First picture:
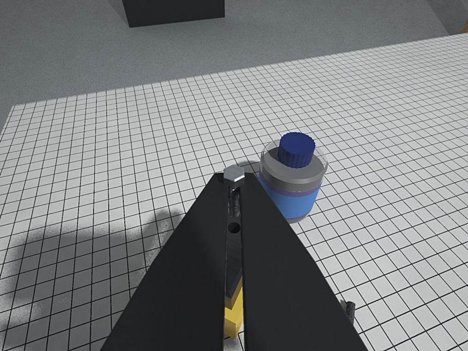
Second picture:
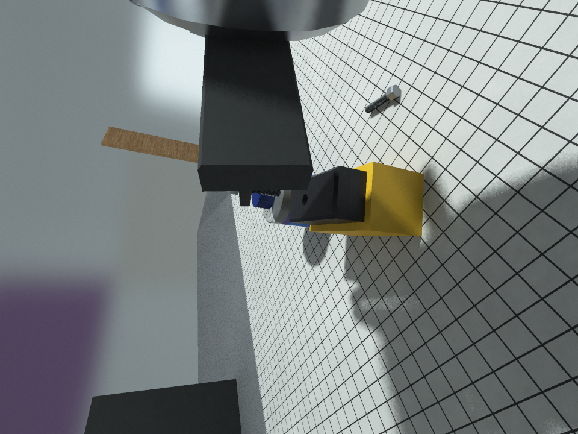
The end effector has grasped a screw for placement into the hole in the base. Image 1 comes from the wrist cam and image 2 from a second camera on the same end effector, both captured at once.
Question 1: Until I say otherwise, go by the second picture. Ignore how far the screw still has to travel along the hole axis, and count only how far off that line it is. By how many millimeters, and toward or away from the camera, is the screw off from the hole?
2.3 mm toward the camera.
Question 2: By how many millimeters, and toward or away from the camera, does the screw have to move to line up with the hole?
2.3 mm away from the camera.
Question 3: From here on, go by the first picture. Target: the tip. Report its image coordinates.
(233, 213)
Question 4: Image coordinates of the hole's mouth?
(234, 227)
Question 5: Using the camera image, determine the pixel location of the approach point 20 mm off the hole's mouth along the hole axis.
(234, 204)
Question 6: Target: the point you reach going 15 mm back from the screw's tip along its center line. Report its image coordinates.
(233, 192)
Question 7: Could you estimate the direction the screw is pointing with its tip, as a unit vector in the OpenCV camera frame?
[0.00, 0.68, 0.74]
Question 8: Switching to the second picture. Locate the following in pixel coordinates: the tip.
(279, 192)
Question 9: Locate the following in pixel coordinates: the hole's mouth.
(304, 199)
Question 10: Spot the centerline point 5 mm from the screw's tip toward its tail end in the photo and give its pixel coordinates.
(270, 191)
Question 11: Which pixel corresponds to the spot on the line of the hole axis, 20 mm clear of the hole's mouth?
(272, 194)
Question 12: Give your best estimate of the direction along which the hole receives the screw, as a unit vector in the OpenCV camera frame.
[0.91, 0.11, 0.41]
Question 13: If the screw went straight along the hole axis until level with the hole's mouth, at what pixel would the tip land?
(307, 197)
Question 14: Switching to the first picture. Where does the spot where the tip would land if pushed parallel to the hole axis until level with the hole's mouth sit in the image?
(233, 232)
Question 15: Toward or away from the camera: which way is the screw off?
Toward the camera
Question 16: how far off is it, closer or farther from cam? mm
closer, 2.8 mm
